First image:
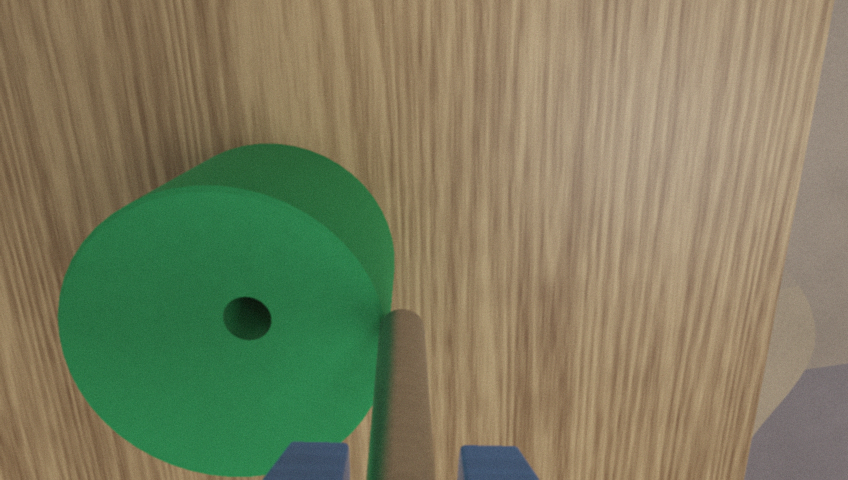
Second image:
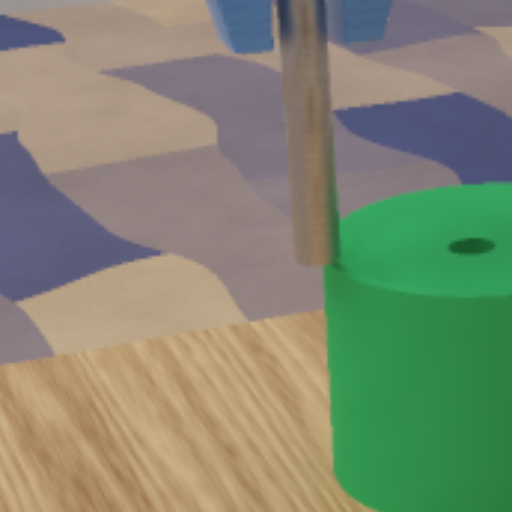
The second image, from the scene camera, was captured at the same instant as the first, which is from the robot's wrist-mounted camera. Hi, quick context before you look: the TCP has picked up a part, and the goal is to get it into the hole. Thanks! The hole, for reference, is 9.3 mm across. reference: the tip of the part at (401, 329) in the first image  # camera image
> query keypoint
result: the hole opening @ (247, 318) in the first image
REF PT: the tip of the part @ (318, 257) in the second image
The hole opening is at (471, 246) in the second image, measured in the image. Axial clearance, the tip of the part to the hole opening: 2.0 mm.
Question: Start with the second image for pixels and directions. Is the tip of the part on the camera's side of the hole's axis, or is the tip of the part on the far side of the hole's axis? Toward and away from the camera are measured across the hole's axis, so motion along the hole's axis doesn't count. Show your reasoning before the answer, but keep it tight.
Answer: The second image: tip at (318, 257), hole at (471, 246)
The first image: tip at (401, 329), hole at (247, 318)
Let g be the gap along the axis, d the offset away from the second image's camera, and s the offset to the right in the second image
s ≈ -29.1 mm
In the second image it looks -0.9 mm out along the axis: 0.94 g + 0.34 d + 0.01 s = -0.9
In the first image it looks -11.9 mm out along the axis: 0.5 g + 0.83 d + 0.24 s = -11.9
Solving: g = 1.9 mm, d = -7.1 mm
Final answer: camera's side
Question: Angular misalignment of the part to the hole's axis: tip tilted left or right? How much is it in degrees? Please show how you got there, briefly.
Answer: Tip at (318, 257)
30 mm back along its center line: (307, 107)
If it were straight, that would be at (309, 106)
The difference has a component of 1.9 px left
At about 5.55 px/mm, that's 1.9 / 5.55 = 0.3 mm
Its rear end leans asin(0.3 / 30) = 1° that way, so its tip points right
Final answer: 1° right
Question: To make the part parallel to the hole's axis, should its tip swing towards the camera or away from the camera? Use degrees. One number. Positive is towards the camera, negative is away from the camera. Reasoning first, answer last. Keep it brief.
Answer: If it were straight, the part would be seen about 70° from end-on
It's seen about 69° from end-on
Its rear end leans 70 - 69 = 1° towards the camera, so its tip points away from the camera
Final answer: 1
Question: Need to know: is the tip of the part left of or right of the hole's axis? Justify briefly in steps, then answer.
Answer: Tip at (318, 257), hole at (471, 246)
Gap along the axis ≈ 2.0 mm
Pushed straight in, it lands at (318, 267)
Its miss has a component of 153.9 px left
Scale that way ≈ 5.29 px/mm
Offset = 153.9 / 5.29 = 29.1 mm
Final answer: left
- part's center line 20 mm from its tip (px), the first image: (401, 386)
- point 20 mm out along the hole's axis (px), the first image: (213, 374)
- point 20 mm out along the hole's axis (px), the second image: (468, 149)
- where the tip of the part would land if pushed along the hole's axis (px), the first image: (402, 324)
